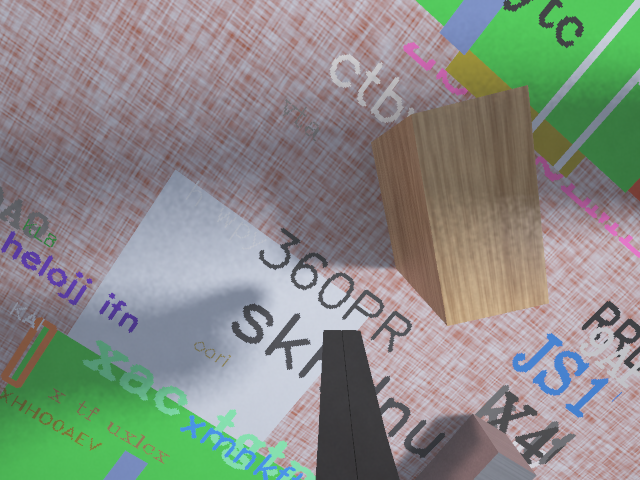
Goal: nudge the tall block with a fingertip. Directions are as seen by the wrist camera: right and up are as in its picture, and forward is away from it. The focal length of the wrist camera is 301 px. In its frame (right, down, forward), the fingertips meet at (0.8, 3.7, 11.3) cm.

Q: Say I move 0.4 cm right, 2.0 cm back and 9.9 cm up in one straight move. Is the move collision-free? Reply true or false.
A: true

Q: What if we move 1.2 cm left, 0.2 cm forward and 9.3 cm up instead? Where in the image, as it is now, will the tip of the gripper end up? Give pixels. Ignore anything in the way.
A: (308, 93)

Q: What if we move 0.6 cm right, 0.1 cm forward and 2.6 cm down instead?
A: (357, 406)

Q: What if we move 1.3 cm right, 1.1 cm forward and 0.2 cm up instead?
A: (369, 325)

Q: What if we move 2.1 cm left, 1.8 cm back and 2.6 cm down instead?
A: (277, 441)
